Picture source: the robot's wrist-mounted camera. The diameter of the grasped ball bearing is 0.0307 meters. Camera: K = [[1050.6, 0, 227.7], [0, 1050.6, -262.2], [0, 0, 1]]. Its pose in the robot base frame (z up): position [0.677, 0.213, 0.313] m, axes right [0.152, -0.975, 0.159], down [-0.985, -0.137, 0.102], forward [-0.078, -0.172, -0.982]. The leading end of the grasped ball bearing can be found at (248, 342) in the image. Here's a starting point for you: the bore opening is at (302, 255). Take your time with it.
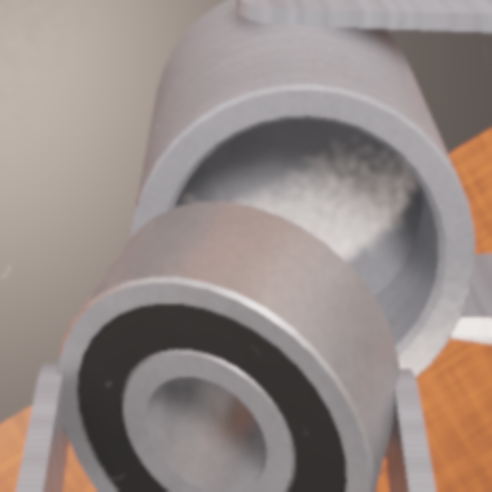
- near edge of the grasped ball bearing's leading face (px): (232, 202)
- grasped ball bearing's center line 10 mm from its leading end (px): (212, 420)
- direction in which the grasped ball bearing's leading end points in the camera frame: [0.35, -0.18, 0.92]
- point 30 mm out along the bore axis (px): (325, 452)
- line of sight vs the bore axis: 30°
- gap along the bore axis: 13.7 mm
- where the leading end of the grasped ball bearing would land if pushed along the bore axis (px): (246, 264)
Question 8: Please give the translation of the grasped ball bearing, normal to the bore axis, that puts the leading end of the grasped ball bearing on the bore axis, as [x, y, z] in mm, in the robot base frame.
[2.1, -6.0, 1.0]
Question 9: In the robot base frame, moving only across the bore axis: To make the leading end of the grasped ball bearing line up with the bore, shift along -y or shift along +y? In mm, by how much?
6.0 mm -y
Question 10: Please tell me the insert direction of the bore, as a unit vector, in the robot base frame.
[-0.01, -0.17, -0.99]
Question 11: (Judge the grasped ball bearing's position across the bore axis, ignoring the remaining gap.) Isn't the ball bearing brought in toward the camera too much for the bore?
No
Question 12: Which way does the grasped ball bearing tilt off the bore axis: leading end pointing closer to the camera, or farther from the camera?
closer
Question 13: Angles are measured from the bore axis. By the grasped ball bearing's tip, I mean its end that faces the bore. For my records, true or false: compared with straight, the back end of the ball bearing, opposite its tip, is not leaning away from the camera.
False
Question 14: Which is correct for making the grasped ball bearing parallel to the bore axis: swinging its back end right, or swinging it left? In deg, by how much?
20° right
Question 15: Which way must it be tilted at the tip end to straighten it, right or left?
left
